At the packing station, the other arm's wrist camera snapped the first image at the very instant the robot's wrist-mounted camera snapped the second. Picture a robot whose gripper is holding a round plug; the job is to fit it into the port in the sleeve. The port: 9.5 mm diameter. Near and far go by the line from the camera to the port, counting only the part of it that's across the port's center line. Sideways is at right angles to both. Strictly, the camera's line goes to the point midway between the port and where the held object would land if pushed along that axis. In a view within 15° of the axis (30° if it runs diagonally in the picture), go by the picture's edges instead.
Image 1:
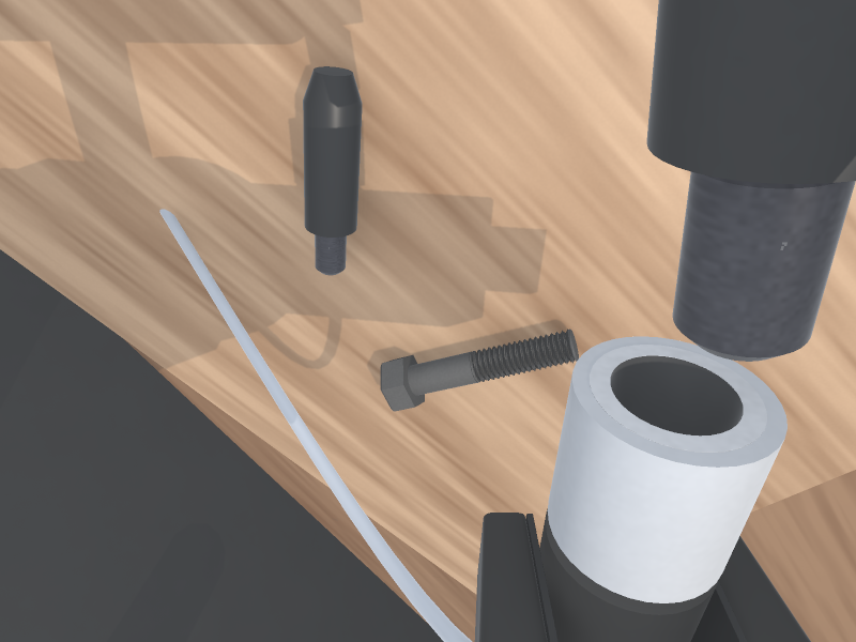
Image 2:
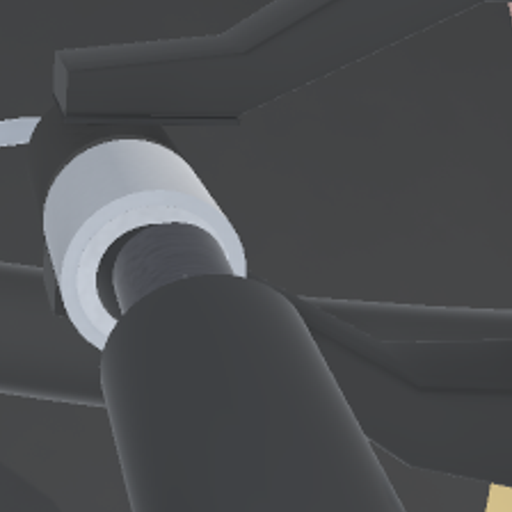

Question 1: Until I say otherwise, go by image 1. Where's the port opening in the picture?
(674, 392)

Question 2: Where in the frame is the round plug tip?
(736, 335)

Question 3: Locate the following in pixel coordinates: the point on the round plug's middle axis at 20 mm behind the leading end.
(798, 26)

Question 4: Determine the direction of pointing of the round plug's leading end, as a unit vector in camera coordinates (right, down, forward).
[0.12, 0.83, 0.54]

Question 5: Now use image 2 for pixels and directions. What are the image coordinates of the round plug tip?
(166, 264)

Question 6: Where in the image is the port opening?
(153, 278)

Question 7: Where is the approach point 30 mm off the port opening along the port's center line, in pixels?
(243, 467)

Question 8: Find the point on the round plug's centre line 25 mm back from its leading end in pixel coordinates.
(244, 468)

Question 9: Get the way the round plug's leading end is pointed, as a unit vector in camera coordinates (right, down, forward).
[-0.02, -0.45, 0.89]

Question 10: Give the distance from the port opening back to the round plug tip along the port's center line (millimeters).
5.1 mm

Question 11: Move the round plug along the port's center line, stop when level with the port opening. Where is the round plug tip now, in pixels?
(154, 241)

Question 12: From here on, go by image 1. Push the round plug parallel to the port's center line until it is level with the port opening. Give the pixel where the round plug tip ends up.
(716, 391)

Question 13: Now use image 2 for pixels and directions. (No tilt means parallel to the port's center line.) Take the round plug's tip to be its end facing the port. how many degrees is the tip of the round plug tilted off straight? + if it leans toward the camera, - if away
+7.1°

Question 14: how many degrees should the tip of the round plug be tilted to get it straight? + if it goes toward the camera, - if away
-7.1°

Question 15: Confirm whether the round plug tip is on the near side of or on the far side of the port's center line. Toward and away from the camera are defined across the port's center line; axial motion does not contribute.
Near side

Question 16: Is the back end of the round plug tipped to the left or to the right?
left

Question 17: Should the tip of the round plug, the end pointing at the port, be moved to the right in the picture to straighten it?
No

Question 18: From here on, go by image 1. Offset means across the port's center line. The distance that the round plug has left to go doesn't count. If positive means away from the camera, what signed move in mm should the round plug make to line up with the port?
-1.8 mm
